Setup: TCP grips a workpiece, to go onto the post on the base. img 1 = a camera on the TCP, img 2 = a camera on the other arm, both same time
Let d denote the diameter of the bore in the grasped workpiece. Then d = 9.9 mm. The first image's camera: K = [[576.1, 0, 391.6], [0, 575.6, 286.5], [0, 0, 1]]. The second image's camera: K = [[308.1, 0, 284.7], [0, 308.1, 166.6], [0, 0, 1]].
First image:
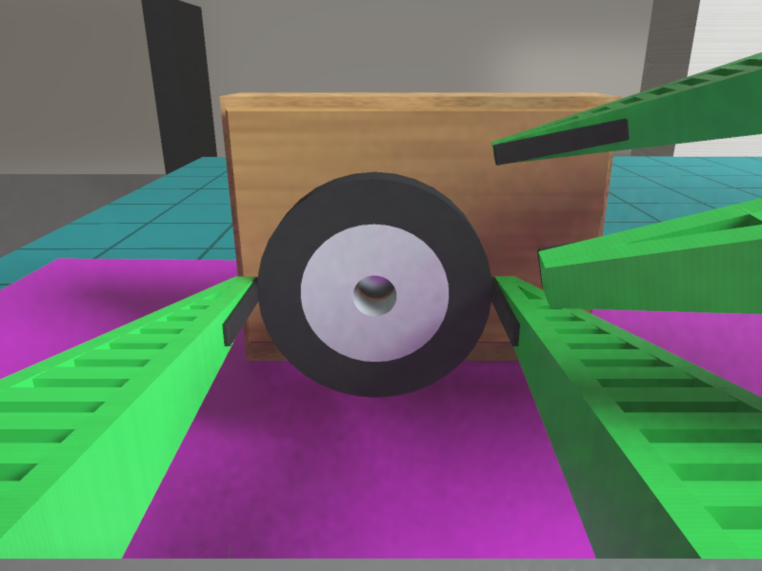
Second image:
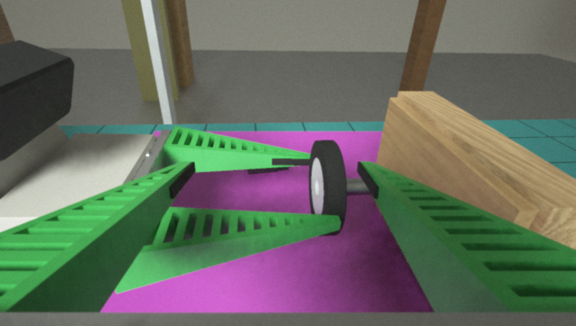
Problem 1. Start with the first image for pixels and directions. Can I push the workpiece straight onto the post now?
Yes. It's lined up and straight, so guide it straight on.
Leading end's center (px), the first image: (375, 281)
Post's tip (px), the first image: (376, 279)
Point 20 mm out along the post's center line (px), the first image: (373, 313)
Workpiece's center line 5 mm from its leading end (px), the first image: (375, 289)
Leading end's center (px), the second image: (333, 187)
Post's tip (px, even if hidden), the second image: (335, 187)
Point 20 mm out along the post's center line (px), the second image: (300, 188)
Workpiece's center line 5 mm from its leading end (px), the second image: (324, 187)
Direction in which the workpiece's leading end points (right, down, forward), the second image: [1.00, -0.02, 0.10]
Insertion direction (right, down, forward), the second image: [1.00, -0.02, 0.10]
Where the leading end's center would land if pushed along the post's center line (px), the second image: (335, 187)
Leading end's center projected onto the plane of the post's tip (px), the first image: (376, 279)
